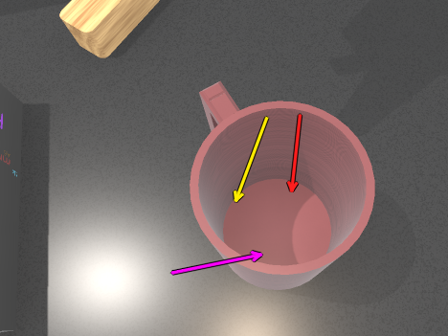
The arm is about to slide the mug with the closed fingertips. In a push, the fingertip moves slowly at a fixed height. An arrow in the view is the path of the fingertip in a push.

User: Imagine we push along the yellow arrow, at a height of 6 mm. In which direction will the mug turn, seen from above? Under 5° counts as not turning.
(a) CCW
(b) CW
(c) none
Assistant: a

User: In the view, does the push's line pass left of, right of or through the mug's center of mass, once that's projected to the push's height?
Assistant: Left of it

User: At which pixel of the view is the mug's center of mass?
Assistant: (272, 206)

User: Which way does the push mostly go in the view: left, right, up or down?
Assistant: down

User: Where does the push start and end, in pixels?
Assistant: From (266, 118) to (236, 200)
